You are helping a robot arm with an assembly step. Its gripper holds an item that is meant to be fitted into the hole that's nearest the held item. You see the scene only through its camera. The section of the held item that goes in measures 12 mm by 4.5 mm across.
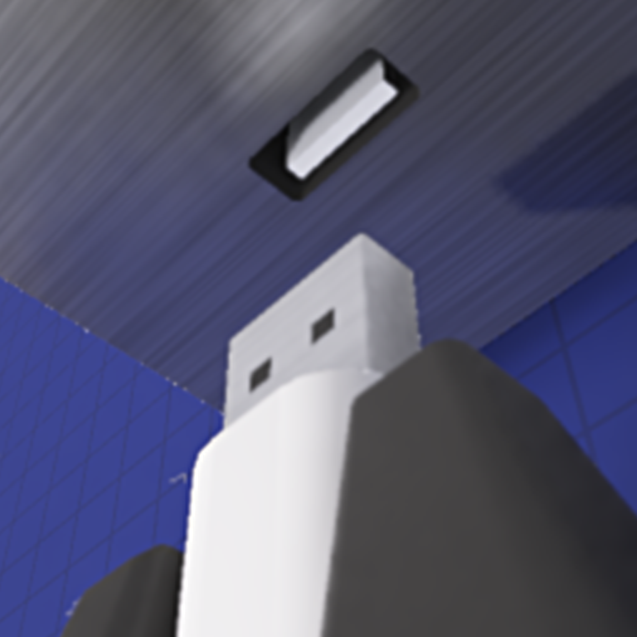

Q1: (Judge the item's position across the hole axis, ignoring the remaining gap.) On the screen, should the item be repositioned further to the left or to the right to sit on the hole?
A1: It should be repositioned further to the right.
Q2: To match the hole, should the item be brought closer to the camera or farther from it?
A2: Closer
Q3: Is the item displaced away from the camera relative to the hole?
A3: Yes
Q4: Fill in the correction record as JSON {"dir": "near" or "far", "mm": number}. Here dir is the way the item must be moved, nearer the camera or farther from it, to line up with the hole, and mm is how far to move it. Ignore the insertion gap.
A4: {"dir": "near", "mm": 3.3}
